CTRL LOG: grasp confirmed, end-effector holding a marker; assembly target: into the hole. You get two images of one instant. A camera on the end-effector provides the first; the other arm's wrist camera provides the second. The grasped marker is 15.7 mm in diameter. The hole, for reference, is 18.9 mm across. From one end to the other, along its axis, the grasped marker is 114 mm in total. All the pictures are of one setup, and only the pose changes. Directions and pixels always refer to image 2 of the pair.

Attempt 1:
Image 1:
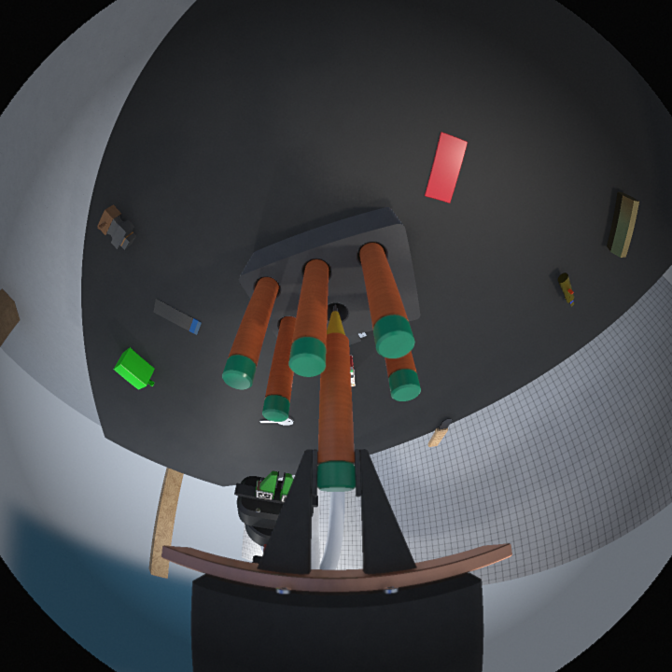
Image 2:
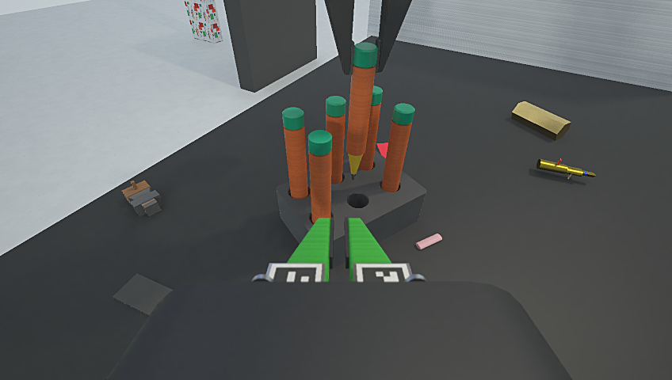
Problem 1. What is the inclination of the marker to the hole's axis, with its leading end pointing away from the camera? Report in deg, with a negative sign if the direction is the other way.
2
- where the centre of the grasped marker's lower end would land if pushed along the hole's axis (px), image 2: (352, 188)

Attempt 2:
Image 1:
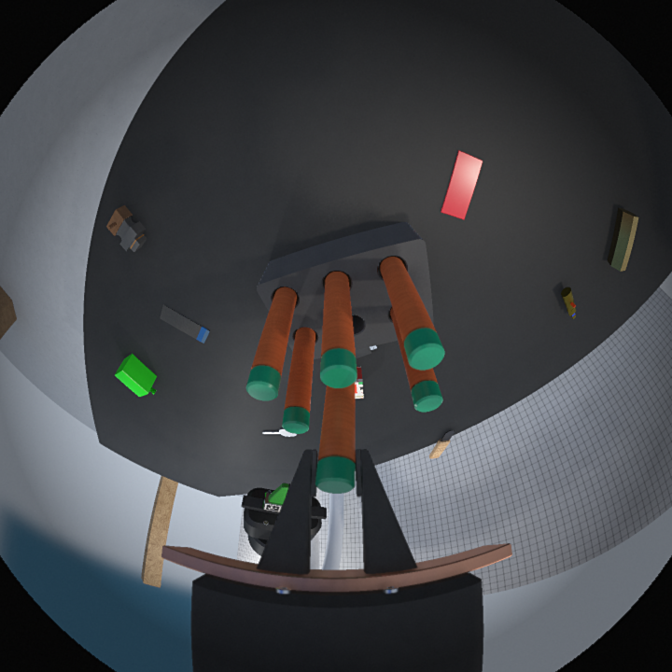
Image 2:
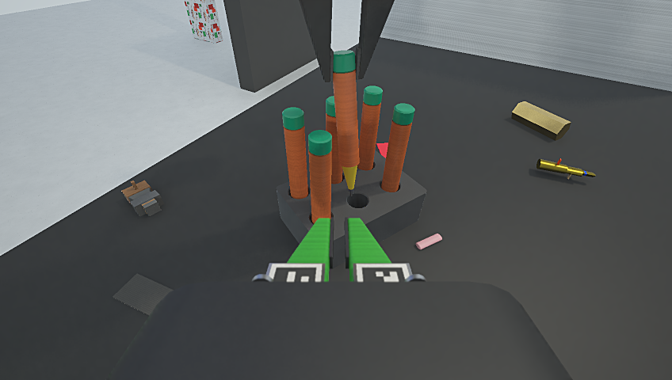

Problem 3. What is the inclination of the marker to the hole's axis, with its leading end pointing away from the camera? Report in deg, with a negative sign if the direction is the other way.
-7
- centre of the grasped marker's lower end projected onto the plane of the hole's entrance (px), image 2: (351, 202)

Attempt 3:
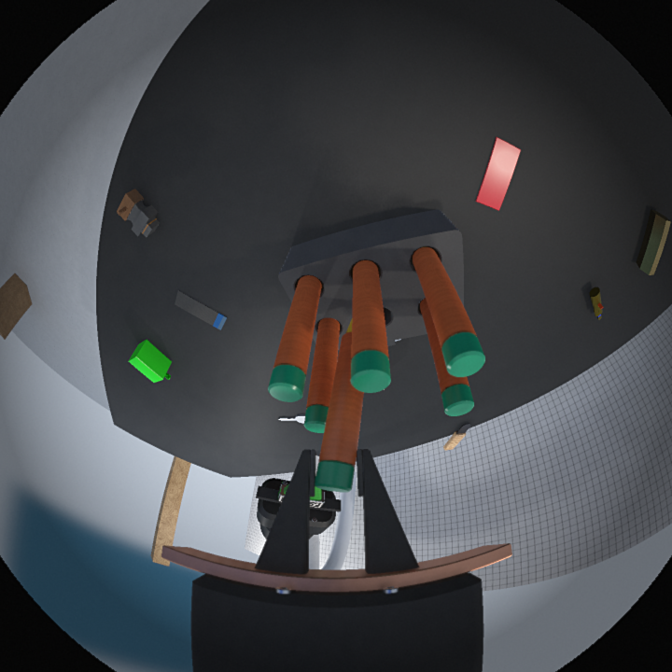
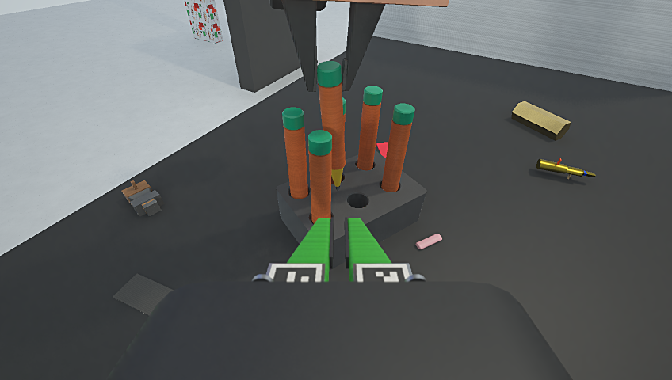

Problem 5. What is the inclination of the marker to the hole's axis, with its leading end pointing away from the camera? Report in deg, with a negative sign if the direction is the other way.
4
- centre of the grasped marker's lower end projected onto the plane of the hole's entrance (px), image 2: (337, 192)

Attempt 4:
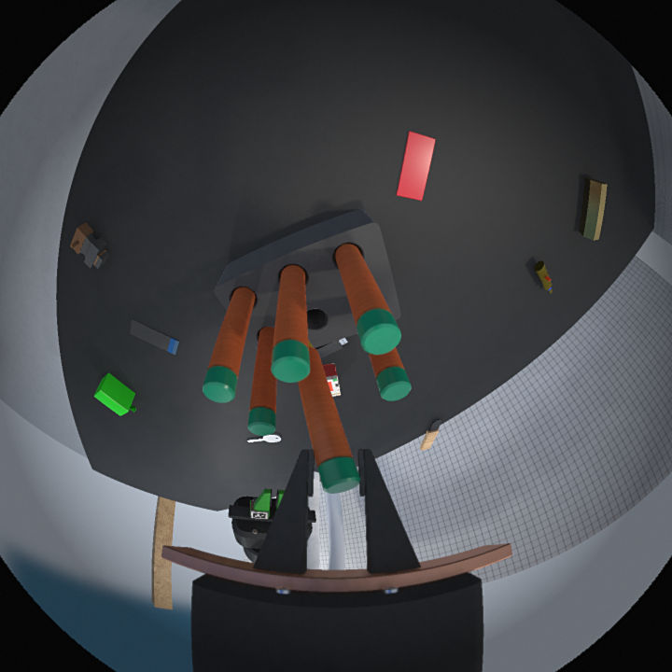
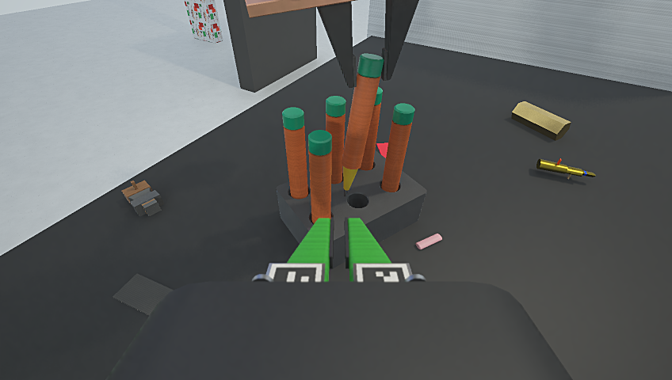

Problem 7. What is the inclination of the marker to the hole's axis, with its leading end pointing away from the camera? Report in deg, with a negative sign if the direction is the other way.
-6
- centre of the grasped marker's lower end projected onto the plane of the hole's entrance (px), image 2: (344, 201)

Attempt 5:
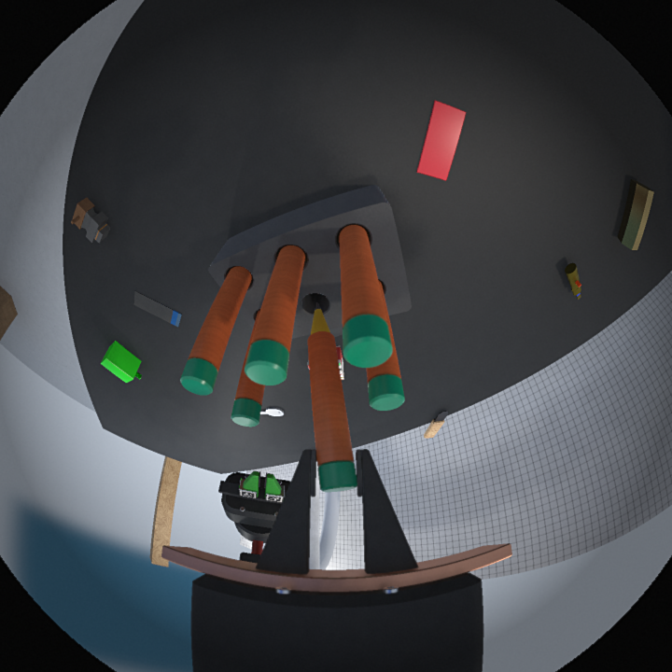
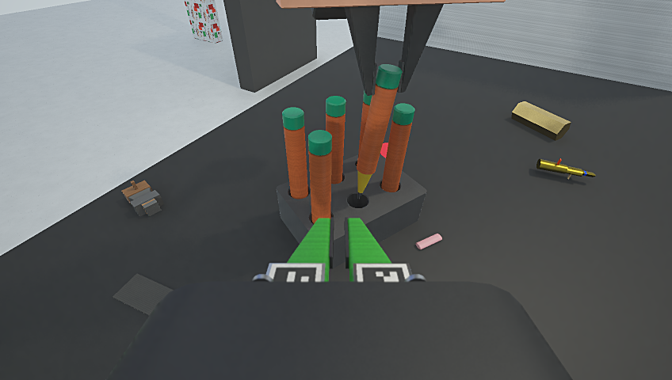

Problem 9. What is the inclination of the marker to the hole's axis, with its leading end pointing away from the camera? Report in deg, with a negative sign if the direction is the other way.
-3
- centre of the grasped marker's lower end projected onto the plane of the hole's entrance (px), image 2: (358, 198)
